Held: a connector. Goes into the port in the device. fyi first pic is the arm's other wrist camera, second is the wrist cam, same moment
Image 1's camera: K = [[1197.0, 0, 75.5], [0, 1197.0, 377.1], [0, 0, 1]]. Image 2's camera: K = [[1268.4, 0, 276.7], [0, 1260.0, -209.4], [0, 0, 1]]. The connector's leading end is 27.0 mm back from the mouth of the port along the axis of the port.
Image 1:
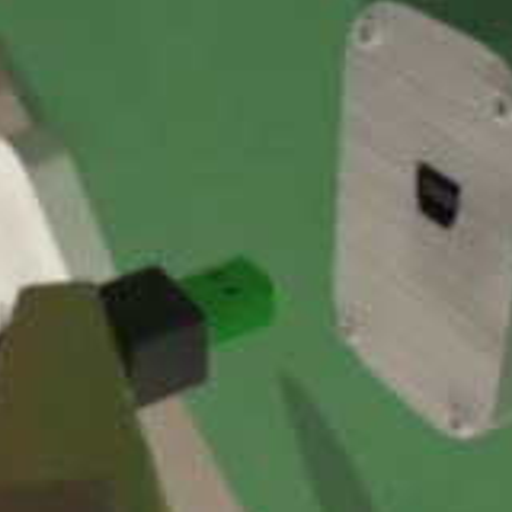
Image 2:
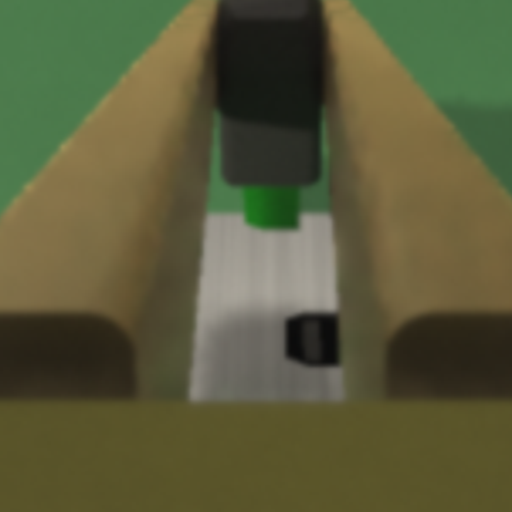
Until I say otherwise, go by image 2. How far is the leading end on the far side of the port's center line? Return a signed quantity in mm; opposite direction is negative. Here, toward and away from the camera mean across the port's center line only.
2

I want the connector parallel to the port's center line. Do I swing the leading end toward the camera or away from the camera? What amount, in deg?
Away, 1 deg

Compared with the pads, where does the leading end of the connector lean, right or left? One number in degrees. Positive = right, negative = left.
0
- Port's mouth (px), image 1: (436, 197)
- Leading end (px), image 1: (260, 291)
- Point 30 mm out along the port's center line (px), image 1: (249, 271)
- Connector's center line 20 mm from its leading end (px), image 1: (128, 343)
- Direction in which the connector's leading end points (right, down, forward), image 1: [0.90, -0.35, 0.27]
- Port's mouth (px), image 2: (312, 338)
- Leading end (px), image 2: (272, 207)
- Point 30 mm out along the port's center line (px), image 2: (315, 205)
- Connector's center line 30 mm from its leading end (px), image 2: (269, 43)
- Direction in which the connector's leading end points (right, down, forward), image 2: [0.01, 0.84, 0.55]
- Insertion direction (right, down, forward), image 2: [0.00, 0.82, 0.57]
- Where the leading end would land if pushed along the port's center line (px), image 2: (272, 325)
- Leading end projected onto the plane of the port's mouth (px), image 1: (423, 225)
